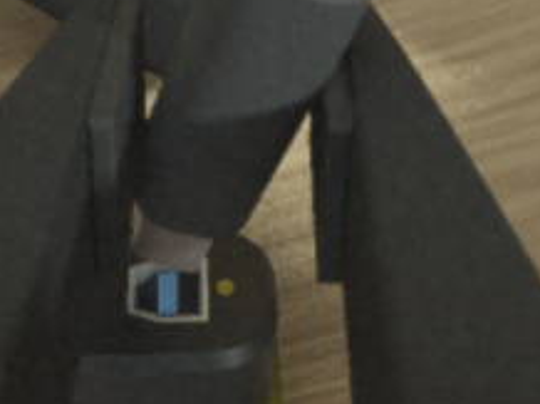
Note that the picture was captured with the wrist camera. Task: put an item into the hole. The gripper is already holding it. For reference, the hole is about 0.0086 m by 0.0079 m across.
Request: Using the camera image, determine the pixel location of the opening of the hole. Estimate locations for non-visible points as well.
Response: (168, 289)

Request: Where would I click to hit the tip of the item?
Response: (166, 235)

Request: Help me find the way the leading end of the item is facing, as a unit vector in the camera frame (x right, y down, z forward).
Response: [-0.33, 0.67, 0.66]

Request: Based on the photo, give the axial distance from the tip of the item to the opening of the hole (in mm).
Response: 11.7

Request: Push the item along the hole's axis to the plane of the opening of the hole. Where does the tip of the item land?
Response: (163, 311)

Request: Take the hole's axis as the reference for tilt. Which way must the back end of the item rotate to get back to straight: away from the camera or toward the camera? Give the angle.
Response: Away from the camera, 16°

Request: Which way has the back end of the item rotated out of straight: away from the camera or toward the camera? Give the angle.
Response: Toward the camera, 16°

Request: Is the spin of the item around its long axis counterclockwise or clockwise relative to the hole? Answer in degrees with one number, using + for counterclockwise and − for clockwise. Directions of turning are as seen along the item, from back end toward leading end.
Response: -4

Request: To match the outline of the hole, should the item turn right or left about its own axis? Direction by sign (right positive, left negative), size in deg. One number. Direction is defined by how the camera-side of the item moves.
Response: +4

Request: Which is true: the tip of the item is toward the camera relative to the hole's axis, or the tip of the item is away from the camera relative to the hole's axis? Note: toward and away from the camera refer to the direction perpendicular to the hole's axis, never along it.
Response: Toward

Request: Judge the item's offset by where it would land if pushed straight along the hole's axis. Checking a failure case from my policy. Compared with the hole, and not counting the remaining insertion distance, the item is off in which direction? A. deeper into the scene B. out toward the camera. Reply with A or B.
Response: B

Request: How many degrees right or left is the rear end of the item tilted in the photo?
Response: 13° right.

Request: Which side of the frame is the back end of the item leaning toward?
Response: Right

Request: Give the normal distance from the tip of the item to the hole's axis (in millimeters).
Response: 3.5
